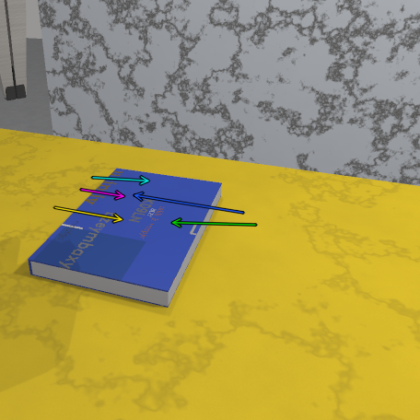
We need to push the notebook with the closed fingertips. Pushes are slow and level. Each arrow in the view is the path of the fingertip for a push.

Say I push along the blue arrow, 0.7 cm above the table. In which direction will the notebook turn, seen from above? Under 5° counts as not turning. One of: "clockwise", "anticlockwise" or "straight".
anticlockwise
